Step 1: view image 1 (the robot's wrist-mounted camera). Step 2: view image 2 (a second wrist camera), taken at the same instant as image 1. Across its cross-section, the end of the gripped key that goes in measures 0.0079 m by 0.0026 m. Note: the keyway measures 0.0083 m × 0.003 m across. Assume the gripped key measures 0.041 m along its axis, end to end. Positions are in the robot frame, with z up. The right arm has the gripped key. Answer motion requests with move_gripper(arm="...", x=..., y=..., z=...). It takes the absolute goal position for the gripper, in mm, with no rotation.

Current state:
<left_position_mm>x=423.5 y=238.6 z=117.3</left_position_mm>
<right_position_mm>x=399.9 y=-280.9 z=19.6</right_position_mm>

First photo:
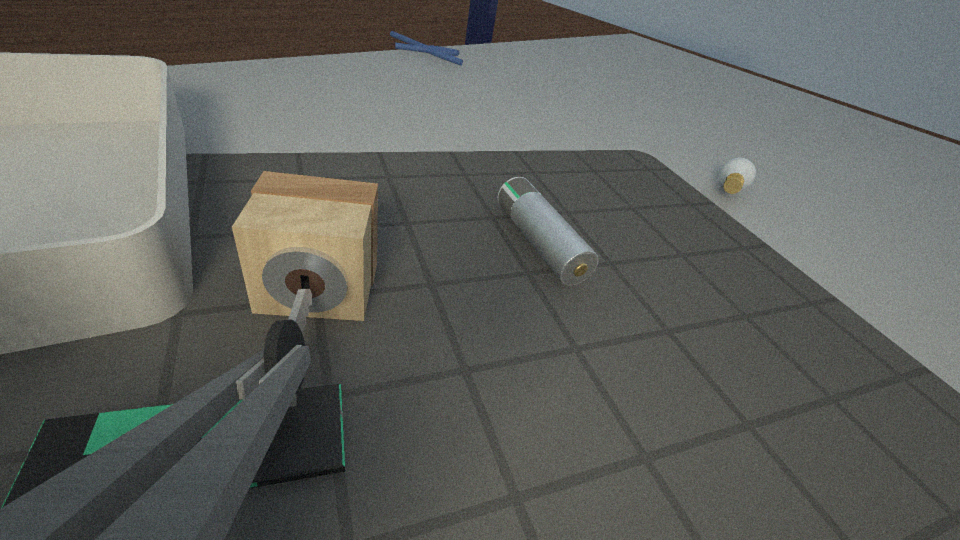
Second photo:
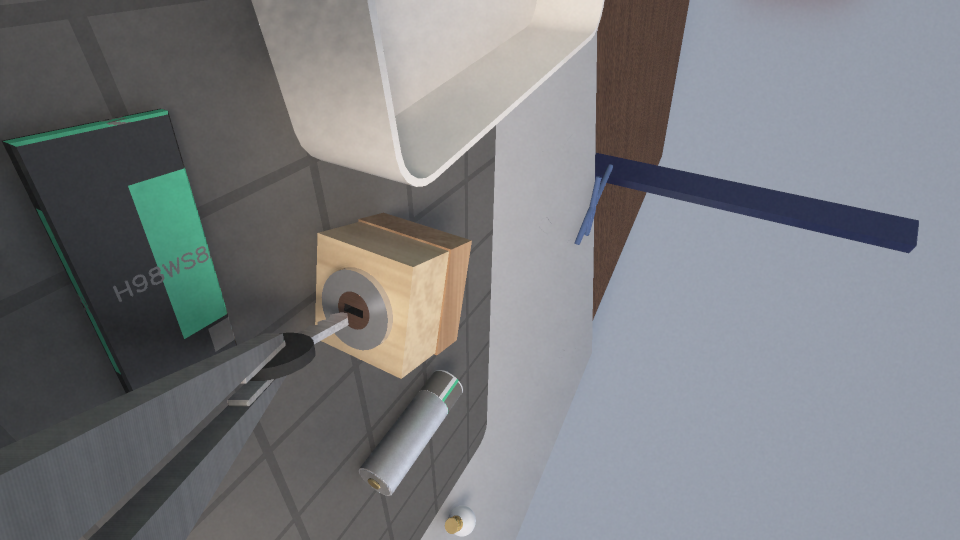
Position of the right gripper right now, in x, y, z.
x=399.9 y=-280.9 z=19.6
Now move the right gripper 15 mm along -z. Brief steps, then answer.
Now at x=399.9 y=-280.9 z=19.6
Move by x=0.0 y=0.0 z=-15.0
x: 399.9 + 0.0 = 399.9
y: -280.9 + 0.0 = -280.9
z: 19.6 - 15.0 = 4.6
=> move_gripper(arm="right", x=399.9, y=-280.9, z=4.6)
